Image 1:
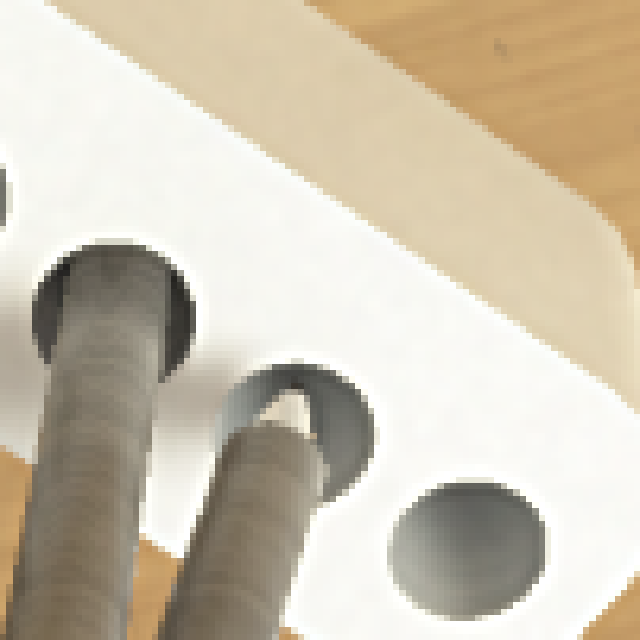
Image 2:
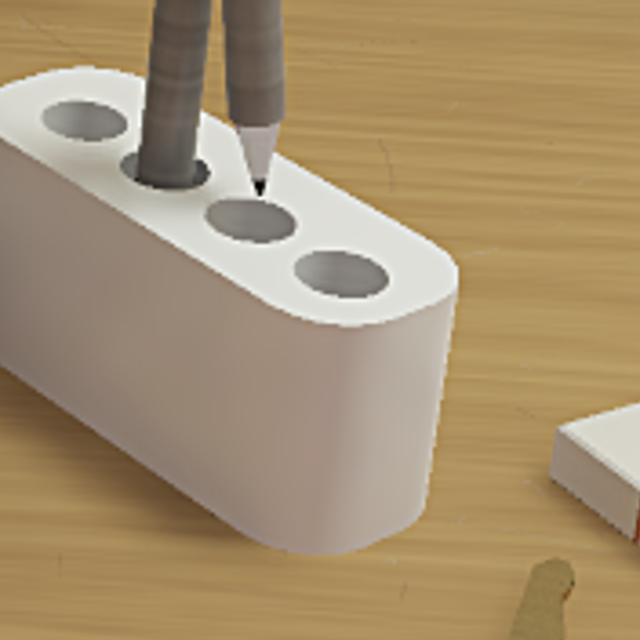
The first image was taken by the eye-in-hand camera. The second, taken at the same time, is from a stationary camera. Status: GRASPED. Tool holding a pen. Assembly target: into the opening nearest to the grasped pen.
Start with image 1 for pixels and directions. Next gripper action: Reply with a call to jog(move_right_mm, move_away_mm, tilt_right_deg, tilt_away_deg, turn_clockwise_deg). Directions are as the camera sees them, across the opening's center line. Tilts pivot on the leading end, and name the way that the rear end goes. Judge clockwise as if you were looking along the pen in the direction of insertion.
jog(-0.2, 5.0, 8, -3, 0)
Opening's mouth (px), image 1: (294, 437)
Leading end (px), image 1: (298, 385)
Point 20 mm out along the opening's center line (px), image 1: (288, 565)
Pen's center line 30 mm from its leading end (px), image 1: (229, 597)
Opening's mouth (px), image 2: (250, 220)
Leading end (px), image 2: (260, 195)
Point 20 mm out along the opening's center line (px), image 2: (266, 89)
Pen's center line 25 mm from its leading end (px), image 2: (253, 33)
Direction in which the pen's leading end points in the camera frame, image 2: [0.11, 0.91, 0.40]
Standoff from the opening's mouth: 1.3 mm
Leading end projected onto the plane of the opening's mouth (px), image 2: (259, 203)
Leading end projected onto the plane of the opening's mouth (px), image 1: (299, 377)
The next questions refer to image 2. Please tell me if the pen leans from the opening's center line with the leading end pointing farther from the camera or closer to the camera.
Farther
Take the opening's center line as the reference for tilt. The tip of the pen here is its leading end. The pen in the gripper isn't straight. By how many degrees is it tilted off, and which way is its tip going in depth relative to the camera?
1.9°, tip away from the camera
